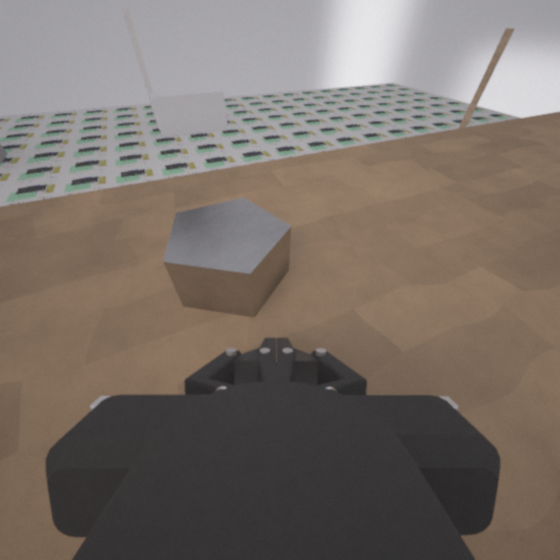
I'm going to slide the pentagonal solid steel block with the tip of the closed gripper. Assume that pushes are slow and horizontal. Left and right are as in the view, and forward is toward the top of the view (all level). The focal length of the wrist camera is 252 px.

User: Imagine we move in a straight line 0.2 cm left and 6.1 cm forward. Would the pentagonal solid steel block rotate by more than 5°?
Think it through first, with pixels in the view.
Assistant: The push goes from (276, 348) to (273, 270).
In the view, it goes mostly up.
The center of mass is at (230, 255). Projected to the push's height, it's at (231, 261).
The push's line passes right of the center of mass.
Pushing up, right of the center of mass, turns it counterclockwise.
Answer: Yes.
